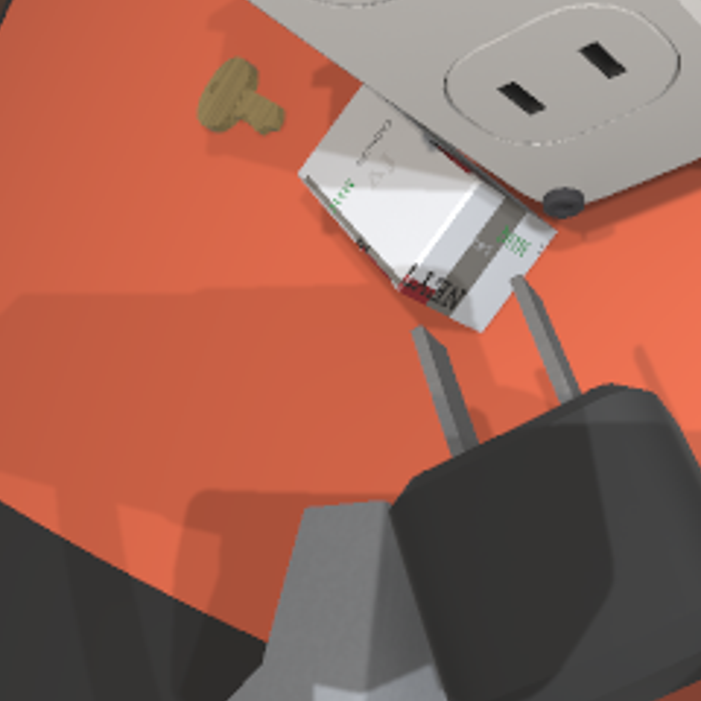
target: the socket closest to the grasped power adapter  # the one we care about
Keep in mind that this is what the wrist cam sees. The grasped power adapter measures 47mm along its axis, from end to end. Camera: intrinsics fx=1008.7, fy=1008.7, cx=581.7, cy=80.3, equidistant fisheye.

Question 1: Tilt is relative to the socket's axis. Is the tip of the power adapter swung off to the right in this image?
No.

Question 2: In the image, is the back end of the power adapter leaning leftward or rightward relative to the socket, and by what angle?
Rightward, 16°

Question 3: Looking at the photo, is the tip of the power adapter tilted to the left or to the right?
To the left.

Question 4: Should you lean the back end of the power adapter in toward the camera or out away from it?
away

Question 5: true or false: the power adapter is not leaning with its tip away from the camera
false

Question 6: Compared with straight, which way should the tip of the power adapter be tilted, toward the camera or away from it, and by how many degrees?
Toward the camera, 10°

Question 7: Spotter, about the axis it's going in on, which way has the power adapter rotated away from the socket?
Clockwise

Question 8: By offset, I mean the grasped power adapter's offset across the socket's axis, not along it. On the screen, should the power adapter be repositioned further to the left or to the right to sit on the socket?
It should be repositioned further to the right.

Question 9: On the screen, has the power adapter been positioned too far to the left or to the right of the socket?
It has been positioned too far to the left.

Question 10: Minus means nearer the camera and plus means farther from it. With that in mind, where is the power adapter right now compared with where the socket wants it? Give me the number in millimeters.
+1.7 mm
